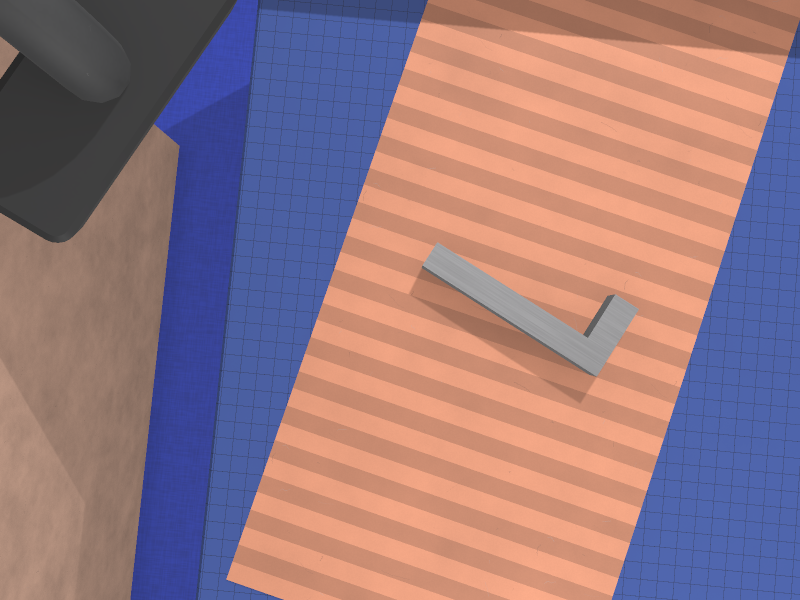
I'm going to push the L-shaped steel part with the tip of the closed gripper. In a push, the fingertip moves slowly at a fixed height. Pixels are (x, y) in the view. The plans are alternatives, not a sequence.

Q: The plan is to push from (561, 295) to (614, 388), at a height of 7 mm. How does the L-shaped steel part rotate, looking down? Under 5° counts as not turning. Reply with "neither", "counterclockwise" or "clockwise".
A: clockwise

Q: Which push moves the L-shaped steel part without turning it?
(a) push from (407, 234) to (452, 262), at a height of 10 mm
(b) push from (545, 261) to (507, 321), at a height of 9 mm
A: (a)

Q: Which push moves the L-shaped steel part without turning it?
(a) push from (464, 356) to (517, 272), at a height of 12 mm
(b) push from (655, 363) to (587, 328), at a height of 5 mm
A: (b)
